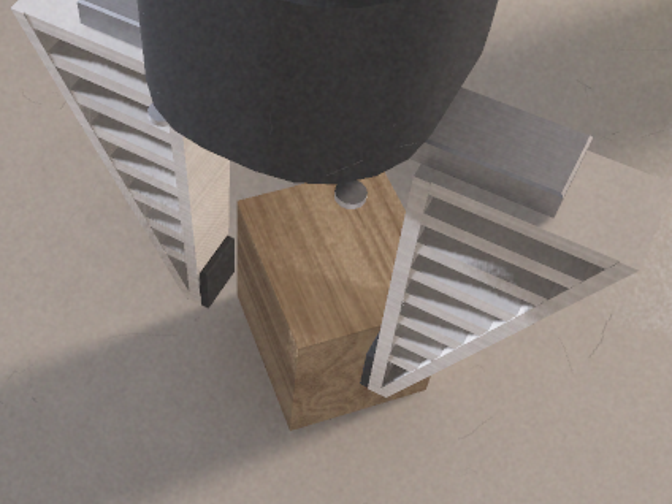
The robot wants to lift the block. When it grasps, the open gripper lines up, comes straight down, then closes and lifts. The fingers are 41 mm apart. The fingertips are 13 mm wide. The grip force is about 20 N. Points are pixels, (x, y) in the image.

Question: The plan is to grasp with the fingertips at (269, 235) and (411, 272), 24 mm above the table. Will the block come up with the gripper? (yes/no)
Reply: no
